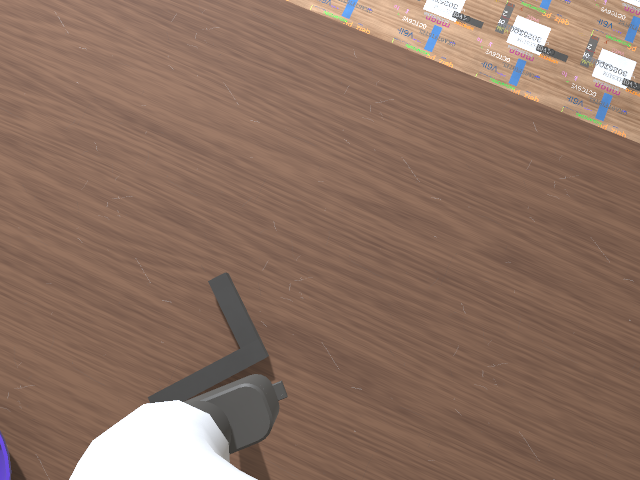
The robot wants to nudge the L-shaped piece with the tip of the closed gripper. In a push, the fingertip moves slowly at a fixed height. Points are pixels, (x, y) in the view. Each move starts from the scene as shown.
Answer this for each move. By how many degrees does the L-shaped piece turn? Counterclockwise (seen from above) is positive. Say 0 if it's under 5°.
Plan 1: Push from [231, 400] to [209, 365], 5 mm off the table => -12
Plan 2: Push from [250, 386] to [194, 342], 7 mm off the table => -16
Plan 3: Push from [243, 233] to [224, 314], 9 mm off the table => 15
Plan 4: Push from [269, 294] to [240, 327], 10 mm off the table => 0
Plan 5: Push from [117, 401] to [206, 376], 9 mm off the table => 13
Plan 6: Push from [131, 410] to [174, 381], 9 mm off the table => 0
